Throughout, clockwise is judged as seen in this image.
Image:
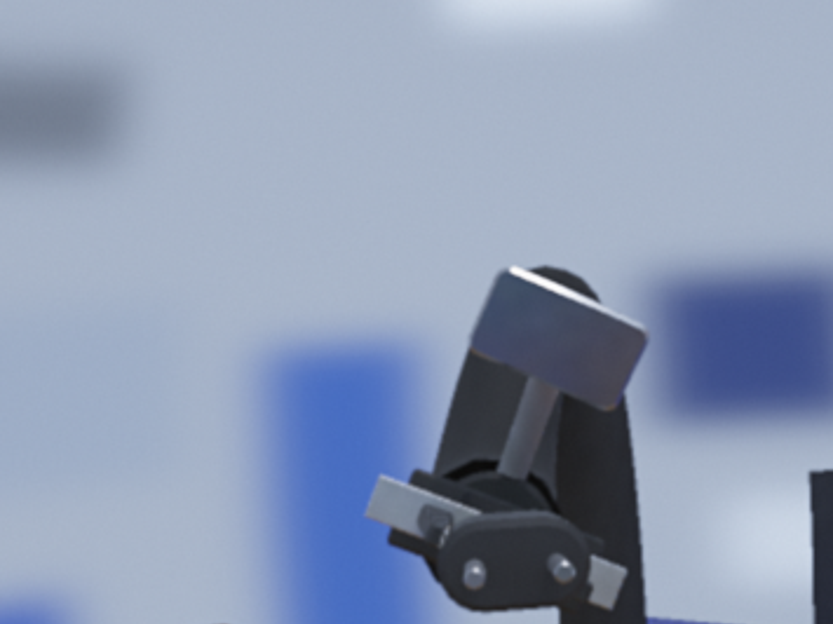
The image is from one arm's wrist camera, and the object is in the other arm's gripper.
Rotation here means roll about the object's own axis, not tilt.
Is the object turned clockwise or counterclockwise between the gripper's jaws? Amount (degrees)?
25 degrees counterclockwise
